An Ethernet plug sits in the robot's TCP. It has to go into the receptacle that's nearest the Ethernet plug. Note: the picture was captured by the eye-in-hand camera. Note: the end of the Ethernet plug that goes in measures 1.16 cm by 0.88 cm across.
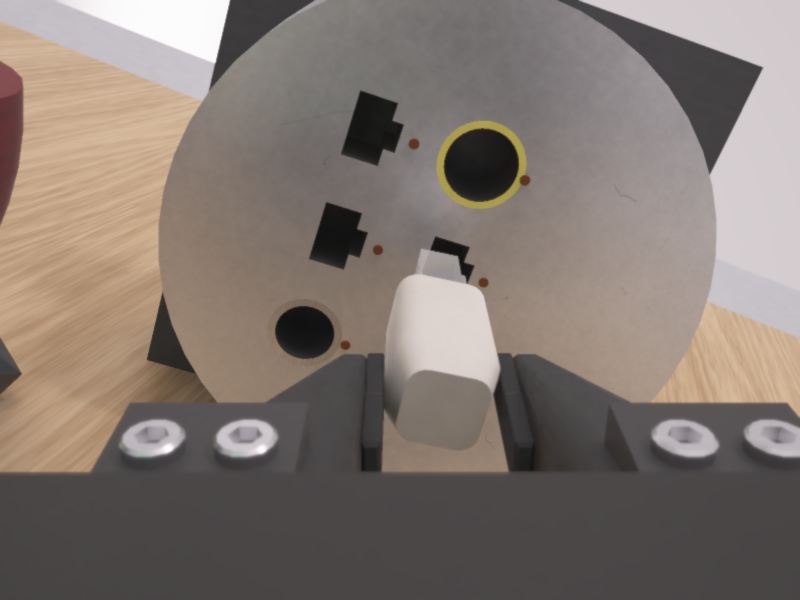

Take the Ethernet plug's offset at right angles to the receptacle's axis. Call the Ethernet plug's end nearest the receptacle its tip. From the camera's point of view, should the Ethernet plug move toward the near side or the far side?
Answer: Toward the far side.
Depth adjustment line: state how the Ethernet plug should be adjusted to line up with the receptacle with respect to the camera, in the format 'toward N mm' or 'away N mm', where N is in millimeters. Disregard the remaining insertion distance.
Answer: away 3.1 mm
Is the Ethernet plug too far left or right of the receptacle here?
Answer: left
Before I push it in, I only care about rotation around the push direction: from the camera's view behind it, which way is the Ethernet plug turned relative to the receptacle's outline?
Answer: Counterclockwise
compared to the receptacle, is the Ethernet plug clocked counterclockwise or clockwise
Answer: counterclockwise
